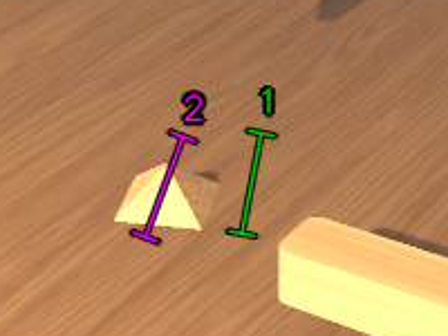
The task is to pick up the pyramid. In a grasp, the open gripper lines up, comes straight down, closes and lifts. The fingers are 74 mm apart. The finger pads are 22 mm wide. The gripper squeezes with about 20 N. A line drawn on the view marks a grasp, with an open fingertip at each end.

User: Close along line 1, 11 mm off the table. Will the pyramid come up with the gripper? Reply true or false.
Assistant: false
